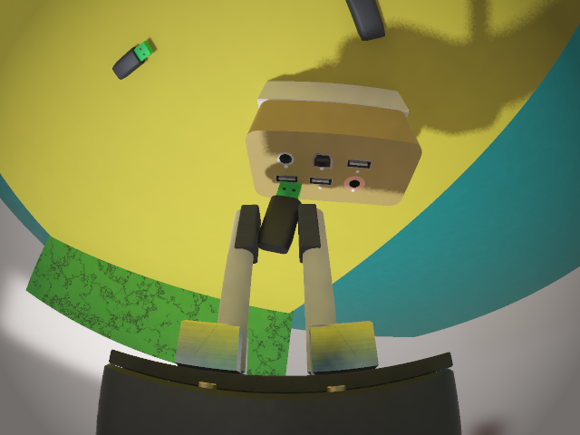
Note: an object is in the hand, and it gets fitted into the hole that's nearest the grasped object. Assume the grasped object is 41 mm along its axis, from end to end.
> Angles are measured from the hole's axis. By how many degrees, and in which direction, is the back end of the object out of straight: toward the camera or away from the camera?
2°, away from the camera
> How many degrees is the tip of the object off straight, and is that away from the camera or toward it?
2°, toward the camera
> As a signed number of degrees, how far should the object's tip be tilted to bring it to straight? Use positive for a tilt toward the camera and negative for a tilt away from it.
-2°
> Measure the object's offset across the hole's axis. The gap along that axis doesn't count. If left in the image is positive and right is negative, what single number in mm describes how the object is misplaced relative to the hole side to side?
-3 mm
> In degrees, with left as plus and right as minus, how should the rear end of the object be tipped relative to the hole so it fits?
-6°
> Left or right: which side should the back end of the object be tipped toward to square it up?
Right
